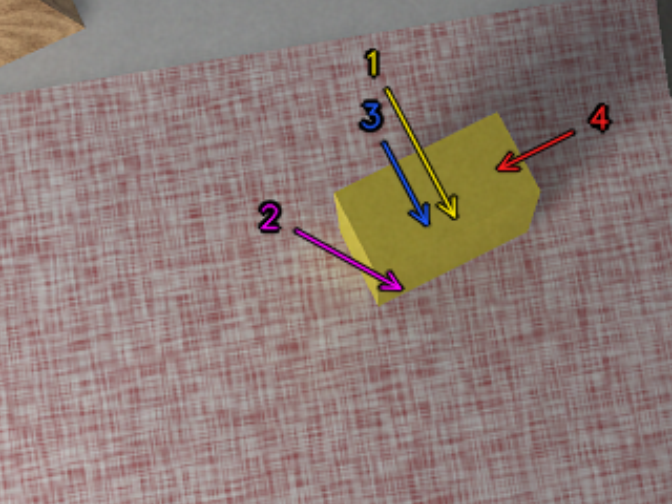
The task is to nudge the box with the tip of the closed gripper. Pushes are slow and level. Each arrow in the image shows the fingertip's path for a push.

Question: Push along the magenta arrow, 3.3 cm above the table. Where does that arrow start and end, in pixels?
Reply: From (296, 230) to (399, 288)

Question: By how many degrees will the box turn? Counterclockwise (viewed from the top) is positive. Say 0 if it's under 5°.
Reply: 25
